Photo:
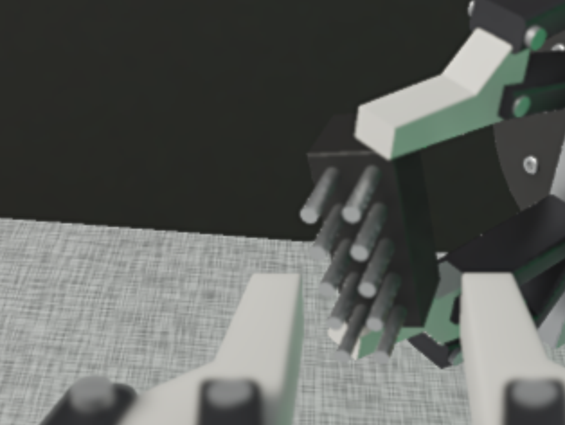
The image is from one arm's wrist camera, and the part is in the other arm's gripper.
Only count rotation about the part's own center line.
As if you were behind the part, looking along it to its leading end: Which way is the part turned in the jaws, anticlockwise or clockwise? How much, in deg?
clockwise, 18°
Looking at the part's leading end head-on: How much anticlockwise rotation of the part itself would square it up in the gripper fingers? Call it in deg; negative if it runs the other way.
-18
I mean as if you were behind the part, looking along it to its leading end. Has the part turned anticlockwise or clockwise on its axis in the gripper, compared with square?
clockwise
